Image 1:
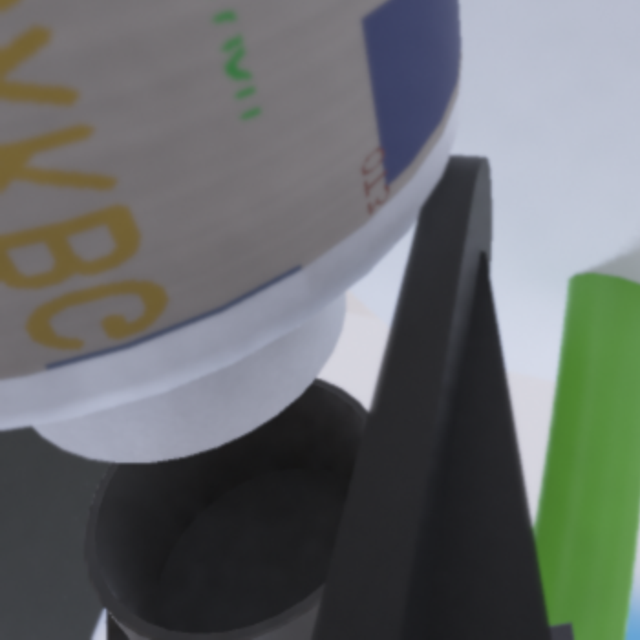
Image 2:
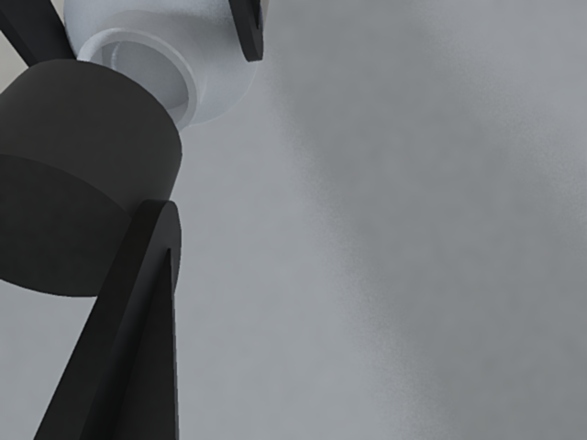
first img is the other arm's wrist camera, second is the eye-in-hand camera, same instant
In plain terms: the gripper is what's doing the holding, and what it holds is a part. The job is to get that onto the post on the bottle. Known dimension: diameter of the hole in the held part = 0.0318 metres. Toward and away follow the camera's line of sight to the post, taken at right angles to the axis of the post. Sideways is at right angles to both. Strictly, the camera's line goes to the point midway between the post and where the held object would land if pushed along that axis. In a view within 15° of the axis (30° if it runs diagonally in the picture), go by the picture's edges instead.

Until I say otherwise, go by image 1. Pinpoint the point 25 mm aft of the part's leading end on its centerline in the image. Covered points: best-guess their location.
[282, 580]
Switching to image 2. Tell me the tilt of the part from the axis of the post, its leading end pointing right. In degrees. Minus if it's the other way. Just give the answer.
0
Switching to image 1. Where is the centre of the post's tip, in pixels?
[189, 324]
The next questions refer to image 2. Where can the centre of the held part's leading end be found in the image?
[98, 138]
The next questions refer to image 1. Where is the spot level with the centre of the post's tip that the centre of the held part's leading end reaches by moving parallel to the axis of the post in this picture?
[181, 356]
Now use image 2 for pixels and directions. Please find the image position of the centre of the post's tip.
[138, 90]
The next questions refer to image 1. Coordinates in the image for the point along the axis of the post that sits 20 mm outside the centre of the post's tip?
[235, 432]
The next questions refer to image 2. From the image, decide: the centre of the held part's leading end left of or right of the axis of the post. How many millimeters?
Left, 2.3 mm
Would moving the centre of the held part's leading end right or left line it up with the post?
Right
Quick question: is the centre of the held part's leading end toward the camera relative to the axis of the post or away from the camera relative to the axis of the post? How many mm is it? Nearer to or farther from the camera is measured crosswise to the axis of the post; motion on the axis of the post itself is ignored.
Toward, 3.1 mm
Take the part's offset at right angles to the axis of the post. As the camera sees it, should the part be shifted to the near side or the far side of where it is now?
the far side
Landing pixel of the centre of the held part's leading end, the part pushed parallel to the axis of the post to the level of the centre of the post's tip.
[135, 75]
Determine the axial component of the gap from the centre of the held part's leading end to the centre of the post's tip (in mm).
26.4 mm
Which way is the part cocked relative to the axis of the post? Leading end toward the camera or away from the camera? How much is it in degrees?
0°
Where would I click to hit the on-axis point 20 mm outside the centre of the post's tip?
[113, 135]
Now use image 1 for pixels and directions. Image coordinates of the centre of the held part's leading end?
[242, 491]
